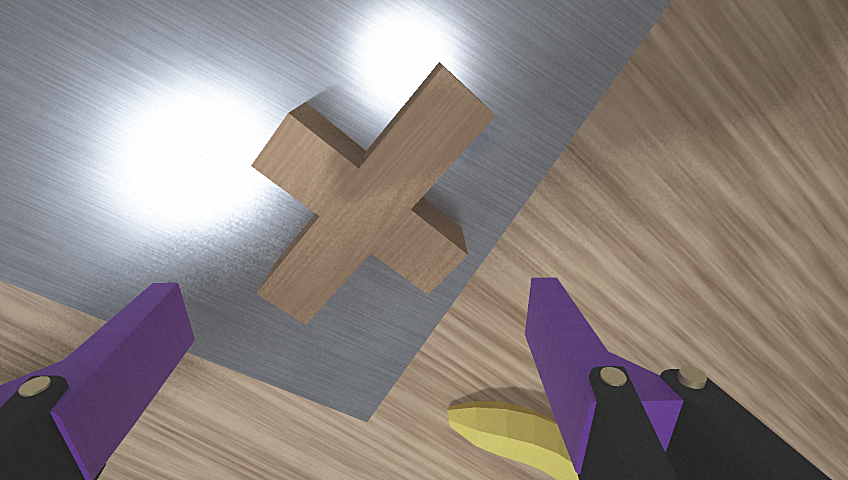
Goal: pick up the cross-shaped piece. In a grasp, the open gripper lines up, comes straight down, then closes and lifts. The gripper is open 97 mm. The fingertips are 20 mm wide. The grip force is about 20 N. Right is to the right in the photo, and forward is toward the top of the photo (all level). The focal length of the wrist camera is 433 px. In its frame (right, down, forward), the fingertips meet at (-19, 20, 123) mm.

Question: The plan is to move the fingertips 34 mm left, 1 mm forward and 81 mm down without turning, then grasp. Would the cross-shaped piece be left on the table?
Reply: Yes.

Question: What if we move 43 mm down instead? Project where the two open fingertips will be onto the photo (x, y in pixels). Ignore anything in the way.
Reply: (241, 245) and (501, 242)

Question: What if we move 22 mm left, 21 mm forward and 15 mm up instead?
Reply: (37, 276) and (459, 270)

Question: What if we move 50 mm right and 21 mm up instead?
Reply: (353, 361) and (749, 354)

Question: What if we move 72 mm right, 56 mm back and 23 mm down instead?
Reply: (436, 393) and (682, 389)
